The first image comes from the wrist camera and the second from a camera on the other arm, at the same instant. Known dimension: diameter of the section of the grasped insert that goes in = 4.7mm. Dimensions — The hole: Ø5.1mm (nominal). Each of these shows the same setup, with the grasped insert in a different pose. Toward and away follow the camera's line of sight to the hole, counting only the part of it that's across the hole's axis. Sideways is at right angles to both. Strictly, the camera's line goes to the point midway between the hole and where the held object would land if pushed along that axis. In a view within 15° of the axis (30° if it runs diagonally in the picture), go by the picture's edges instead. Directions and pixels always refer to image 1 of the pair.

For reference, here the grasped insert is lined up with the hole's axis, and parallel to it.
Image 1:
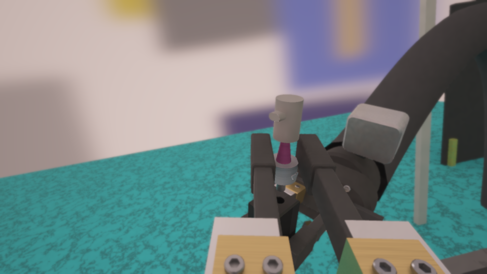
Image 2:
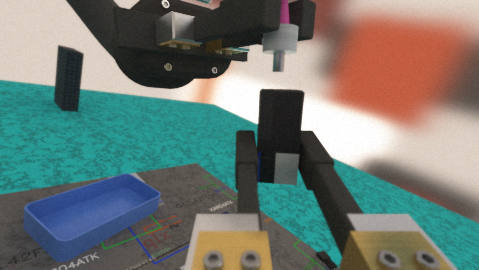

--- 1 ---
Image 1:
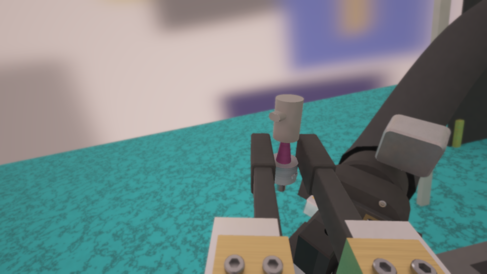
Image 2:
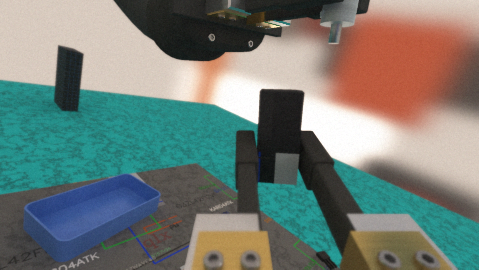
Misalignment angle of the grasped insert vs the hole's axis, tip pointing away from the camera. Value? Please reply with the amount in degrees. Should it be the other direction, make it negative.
-4.8
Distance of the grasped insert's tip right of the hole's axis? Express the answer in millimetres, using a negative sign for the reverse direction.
-27.2
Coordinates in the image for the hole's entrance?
(329, 231)
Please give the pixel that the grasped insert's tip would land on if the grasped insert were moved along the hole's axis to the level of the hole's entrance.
(277, 216)
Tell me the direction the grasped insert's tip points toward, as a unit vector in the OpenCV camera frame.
[-0.01, 0.90, 0.44]
